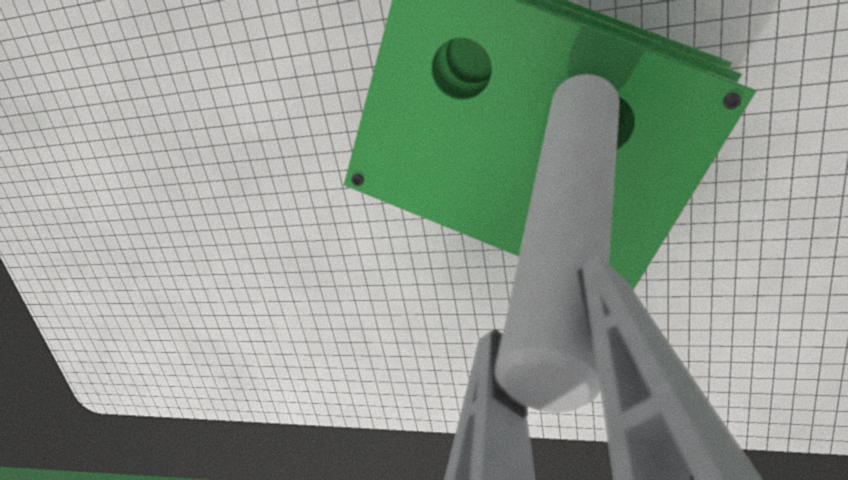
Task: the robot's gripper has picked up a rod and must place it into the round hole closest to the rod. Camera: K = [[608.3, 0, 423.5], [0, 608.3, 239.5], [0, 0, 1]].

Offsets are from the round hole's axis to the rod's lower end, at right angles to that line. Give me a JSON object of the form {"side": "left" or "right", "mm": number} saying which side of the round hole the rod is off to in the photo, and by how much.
{"side": "left", "mm": 6}
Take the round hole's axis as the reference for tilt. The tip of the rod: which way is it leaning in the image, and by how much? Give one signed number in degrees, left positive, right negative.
-3°
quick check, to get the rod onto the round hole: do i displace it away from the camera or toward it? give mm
away from the camera, 10 mm
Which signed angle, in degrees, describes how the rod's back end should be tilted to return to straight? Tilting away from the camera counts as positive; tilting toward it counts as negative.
-15°
